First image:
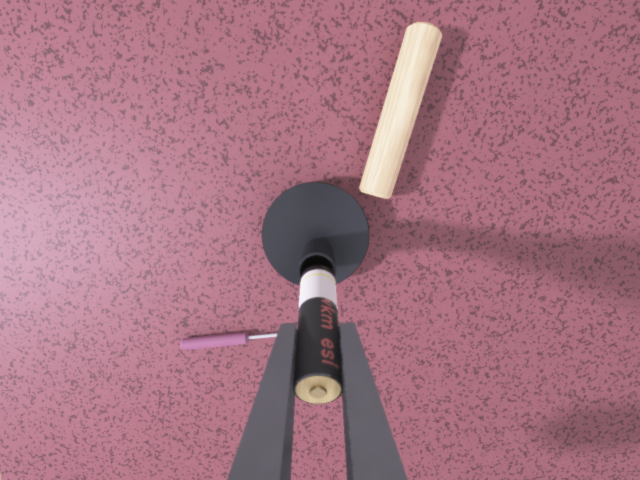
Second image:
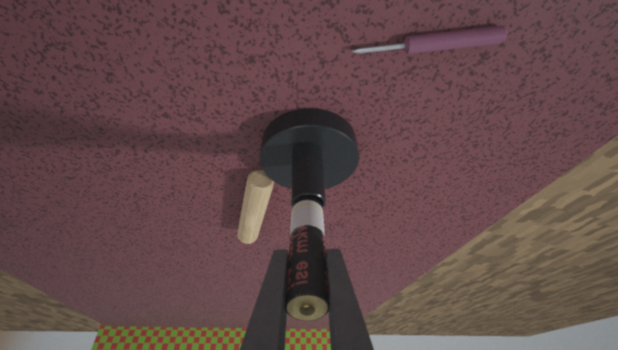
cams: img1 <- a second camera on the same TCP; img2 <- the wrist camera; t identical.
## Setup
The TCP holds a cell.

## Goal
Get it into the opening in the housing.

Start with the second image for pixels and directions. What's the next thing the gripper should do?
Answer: Swing the cell's tail end 20° further from the camera, pivoting on its tip. Shift the cell 0.7 mm to the right and 2.4 mm further from the camera. Then slide it straight in.

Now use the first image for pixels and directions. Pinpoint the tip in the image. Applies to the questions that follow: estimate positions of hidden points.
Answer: (318, 278)

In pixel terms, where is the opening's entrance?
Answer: (316, 271)

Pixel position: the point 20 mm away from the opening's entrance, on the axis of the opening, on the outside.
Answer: (316, 283)

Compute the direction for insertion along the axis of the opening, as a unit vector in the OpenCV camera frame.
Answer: [0.01, -0.19, 0.98]

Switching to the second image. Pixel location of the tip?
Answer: (307, 208)

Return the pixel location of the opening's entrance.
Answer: (308, 203)

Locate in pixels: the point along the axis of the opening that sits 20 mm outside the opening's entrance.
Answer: (309, 233)

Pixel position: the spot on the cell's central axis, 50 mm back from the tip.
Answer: (307, 277)

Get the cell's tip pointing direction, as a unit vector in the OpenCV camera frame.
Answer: [-0.01, -0.52, 0.85]

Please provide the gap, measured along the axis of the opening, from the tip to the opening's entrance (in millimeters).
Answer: 4.9 mm

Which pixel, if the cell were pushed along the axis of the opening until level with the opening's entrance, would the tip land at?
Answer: (307, 201)

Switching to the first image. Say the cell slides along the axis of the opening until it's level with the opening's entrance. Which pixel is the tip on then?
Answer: (318, 275)
